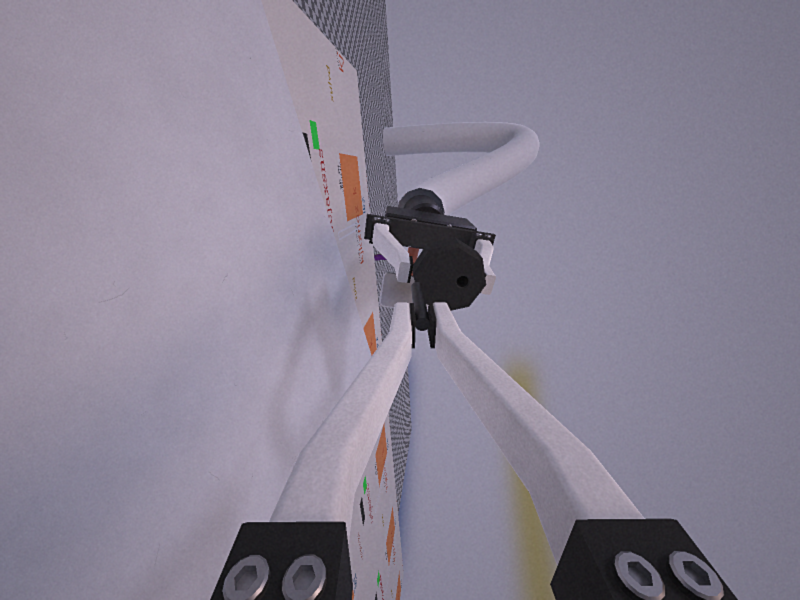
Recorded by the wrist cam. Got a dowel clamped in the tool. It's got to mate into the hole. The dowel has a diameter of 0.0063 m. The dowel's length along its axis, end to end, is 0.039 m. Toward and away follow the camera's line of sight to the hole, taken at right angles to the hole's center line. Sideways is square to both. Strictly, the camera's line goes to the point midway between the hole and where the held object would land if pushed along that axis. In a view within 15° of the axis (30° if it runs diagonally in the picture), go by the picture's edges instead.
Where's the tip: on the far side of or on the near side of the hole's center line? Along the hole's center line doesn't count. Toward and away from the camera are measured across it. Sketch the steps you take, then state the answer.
Tip at (416, 287), hole at (462, 281)
Gap along the axis ≈ 20.7 mm
Pushed straight in, it lands at (414, 273)
Its miss has a component of 23.5 px to the near side
Scale that way ≈ 1.57 px/mm
Offset = 23.5 / 1.57 = 15.0 mm
So: Near side
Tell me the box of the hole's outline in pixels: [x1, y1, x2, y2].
[456, 276, 468, 287]
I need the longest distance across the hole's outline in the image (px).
12 px
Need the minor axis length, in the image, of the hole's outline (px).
11 px
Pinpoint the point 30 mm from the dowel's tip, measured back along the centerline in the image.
(420, 314)
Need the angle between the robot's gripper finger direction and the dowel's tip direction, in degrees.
0°
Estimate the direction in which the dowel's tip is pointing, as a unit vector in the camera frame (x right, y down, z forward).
[-0.01, -0.42, 0.91]
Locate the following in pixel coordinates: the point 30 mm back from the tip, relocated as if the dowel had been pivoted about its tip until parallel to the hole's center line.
(420, 314)
